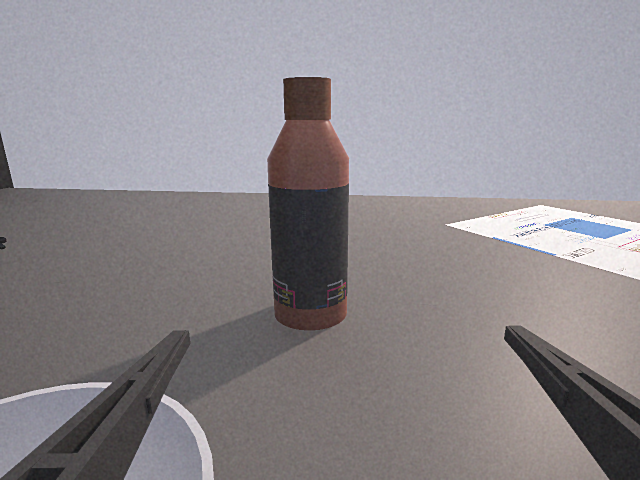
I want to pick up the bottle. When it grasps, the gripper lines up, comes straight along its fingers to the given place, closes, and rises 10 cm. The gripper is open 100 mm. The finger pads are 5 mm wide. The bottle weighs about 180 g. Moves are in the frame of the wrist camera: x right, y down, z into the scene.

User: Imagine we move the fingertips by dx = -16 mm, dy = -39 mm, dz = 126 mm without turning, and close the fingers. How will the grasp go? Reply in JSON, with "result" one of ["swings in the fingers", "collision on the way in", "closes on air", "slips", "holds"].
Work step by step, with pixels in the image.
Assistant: Open fingertips: (230, 227) and (386, 225)
Their height above the table: 64 mm
Way in: clear.
The fingers overlap it by 20 mm from their tips.
Width at the pads: 48 mm
Once gripped, the pads press on it about 10° from head-on.
Weight: about 180 g
Center of mass: (309, 223)
The pads can hold that.
Answer: {"result": "holds"}

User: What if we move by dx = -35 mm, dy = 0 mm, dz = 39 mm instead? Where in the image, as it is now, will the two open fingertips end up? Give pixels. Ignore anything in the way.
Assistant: (136, 313) and (375, 310)

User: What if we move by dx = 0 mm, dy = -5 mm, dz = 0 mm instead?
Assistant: (189, 319) and (504, 315)
